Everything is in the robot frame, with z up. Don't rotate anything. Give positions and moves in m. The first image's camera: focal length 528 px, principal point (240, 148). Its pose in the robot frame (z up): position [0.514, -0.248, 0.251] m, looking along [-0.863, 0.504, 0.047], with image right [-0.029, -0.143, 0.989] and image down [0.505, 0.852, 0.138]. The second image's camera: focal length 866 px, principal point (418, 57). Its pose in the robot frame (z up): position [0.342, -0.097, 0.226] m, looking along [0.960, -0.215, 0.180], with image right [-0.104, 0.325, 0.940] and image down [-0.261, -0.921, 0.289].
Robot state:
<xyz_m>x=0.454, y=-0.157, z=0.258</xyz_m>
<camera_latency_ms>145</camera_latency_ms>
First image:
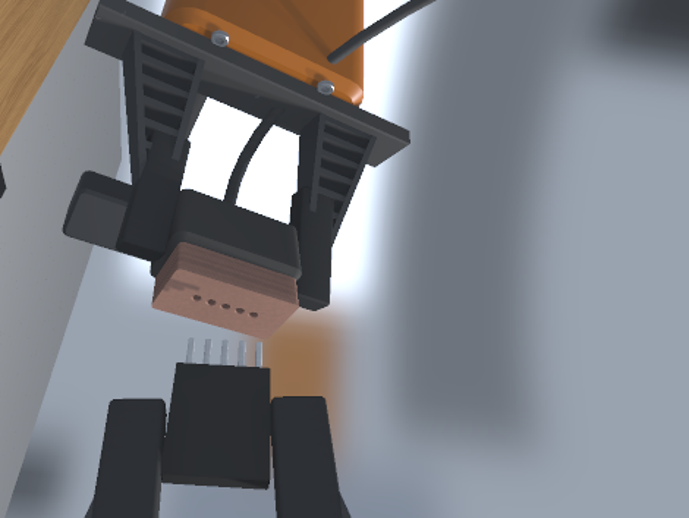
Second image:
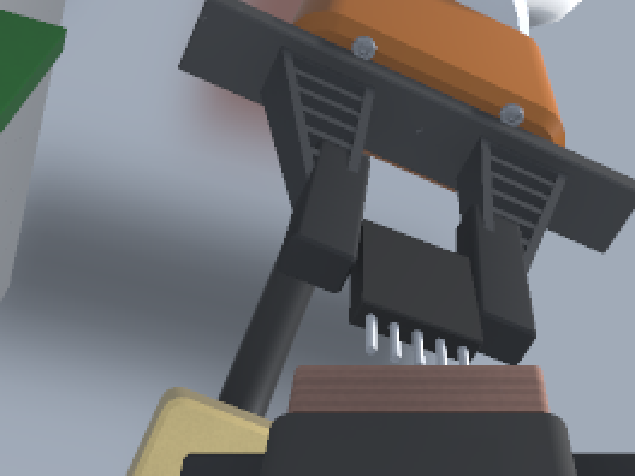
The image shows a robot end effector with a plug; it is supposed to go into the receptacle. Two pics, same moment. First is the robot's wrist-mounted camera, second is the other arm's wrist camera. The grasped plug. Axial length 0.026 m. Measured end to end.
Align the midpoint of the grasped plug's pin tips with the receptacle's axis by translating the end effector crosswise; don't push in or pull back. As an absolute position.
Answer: x=0.454, y=-0.157, z=0.258

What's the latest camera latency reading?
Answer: 145 ms

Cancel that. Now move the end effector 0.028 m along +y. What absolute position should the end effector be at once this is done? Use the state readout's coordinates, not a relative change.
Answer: x=0.454, y=-0.129, z=0.258
